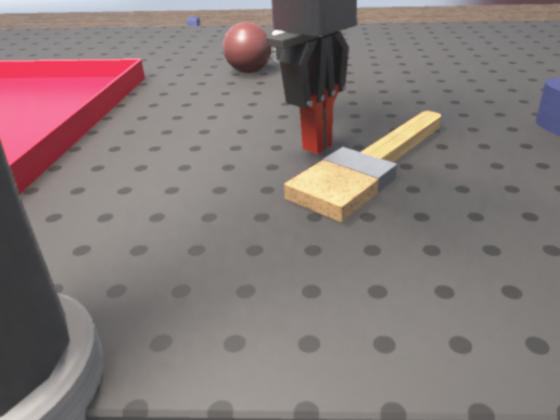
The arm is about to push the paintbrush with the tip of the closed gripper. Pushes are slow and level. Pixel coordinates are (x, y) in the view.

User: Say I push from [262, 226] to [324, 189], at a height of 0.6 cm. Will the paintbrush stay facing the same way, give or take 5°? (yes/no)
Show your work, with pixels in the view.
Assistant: In the view, it goes mostly right.
The center of mass is at [368, 162].
The push's line passes through the center of mass.
Pushing right, through the center of mass, slides it with almost no turn.
Answer: yes
